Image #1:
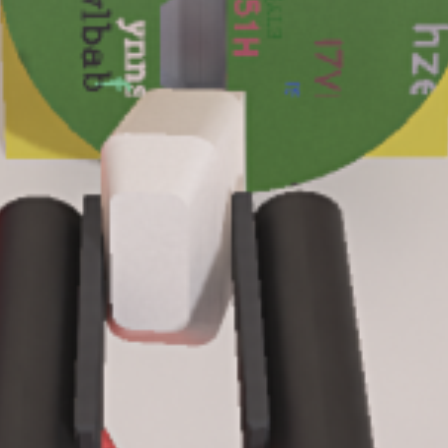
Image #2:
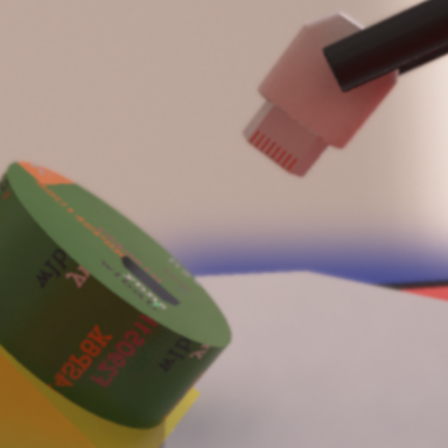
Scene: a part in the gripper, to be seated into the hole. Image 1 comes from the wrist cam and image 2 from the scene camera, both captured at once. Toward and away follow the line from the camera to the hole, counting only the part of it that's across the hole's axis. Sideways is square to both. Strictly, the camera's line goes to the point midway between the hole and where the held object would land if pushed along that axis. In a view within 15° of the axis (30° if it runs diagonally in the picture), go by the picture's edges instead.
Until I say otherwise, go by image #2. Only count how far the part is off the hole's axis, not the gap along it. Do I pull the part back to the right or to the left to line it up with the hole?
left

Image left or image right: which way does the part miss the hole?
Image right

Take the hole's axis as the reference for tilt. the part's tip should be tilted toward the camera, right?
yes

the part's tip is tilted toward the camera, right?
no
